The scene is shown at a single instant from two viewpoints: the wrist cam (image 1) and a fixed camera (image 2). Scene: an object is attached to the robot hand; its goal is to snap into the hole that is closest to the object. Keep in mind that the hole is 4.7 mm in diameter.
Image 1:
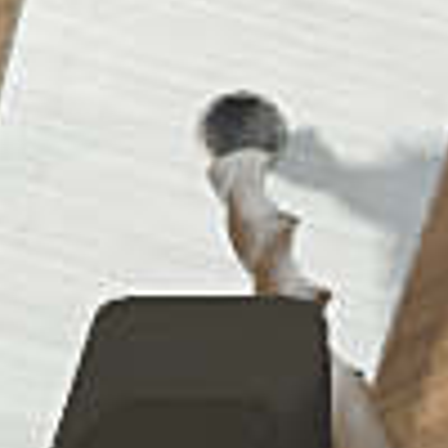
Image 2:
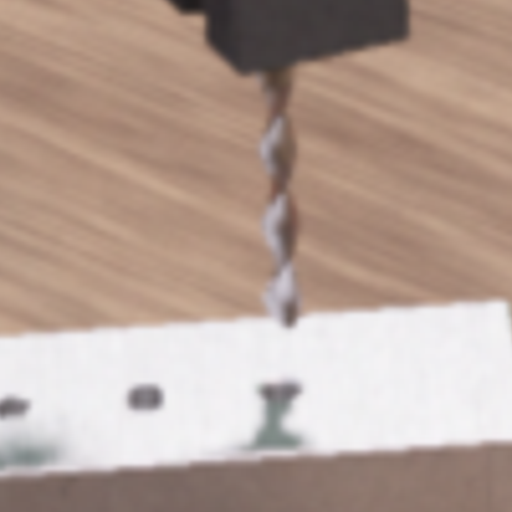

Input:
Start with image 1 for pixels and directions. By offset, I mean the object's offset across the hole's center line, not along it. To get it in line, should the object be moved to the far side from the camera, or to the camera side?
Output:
To the far side from the camera, 1.0 mm.
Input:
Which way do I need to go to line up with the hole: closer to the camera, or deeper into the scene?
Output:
Deeper into the scene.
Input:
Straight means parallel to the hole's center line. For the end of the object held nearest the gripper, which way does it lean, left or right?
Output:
right
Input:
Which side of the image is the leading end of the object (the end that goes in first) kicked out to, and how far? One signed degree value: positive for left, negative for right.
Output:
8°
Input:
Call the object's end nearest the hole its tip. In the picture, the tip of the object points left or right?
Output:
left
